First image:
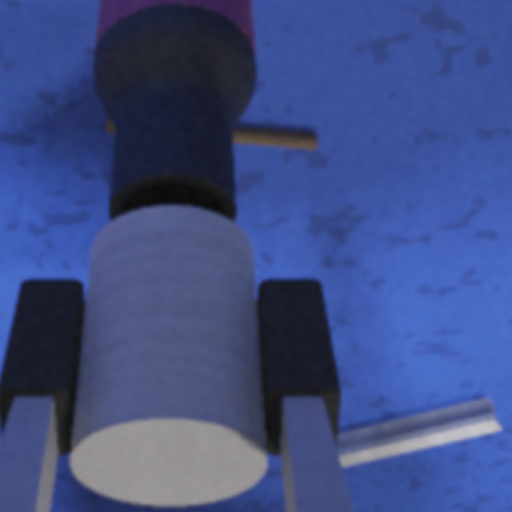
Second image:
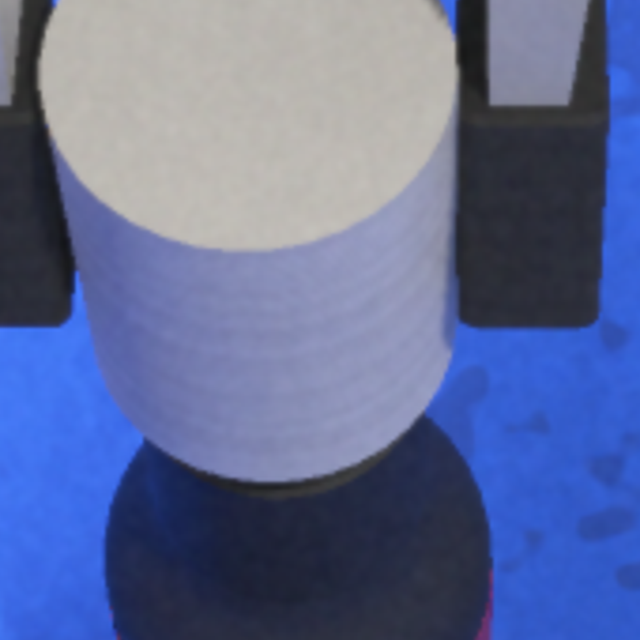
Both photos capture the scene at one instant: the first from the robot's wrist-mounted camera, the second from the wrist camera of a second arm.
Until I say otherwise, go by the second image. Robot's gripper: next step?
It's lined up and straight, so slide it straight on.
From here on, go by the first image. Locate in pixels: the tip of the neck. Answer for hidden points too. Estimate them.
(172, 216)
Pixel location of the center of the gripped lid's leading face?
(172, 253)
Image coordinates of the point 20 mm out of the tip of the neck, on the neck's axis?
(170, 335)
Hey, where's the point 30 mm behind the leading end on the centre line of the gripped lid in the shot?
(168, 460)
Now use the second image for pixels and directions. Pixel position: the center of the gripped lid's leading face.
(274, 319)
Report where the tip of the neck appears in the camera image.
(278, 363)
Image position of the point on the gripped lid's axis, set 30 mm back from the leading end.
(249, 72)
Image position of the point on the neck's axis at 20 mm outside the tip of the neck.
(263, 214)
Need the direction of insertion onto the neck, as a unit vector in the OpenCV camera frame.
[-0.01, 0.32, 0.95]
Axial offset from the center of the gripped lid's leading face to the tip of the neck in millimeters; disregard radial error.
6.7 mm
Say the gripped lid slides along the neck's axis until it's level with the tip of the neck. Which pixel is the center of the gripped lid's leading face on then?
(278, 366)
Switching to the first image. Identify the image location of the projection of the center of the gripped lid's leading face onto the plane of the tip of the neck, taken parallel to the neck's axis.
(172, 217)
